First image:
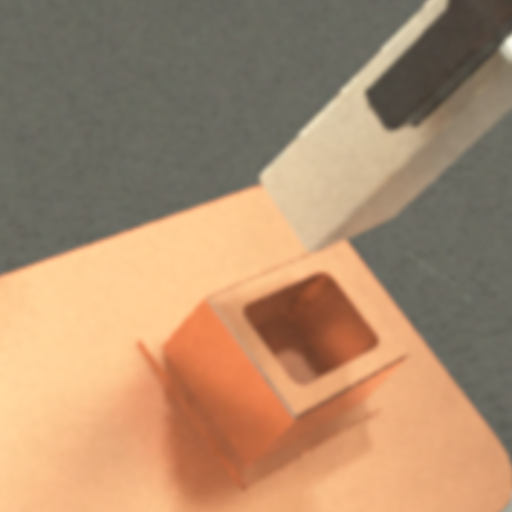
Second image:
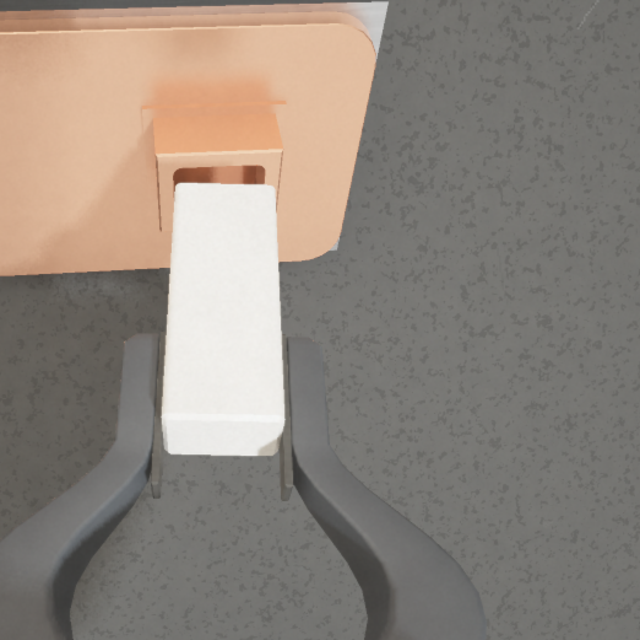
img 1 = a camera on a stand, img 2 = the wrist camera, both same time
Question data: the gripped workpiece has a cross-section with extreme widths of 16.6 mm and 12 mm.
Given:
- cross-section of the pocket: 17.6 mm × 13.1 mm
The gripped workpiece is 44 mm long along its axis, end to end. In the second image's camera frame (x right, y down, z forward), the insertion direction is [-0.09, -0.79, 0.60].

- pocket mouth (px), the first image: (313, 326)
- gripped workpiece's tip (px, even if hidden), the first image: (327, 198)
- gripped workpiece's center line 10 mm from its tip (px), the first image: (368, 157)
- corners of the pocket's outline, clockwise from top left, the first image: (237, 307), (326, 268), (384, 344), (298, 389)
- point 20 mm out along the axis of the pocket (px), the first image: (398, 236)
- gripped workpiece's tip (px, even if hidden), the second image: (224, 207)
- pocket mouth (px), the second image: (218, 193)
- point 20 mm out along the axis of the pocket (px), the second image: (229, 267)
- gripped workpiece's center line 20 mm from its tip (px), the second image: (223, 300)
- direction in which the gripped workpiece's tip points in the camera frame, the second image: [0.01, -0.84, 0.54]
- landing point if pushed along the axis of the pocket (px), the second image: (216, 151)
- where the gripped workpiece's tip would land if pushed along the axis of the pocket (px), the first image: (264, 267)
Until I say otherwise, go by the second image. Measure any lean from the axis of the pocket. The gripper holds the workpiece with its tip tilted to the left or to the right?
The tip is tilted to the right.
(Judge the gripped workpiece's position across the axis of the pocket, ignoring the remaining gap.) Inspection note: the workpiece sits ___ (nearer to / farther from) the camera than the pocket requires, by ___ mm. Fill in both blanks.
Nearer to, 10 mm
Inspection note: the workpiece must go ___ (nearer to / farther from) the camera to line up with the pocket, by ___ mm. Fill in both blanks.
Farther from, 10 mm
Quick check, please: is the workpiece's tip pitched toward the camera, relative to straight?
Yes
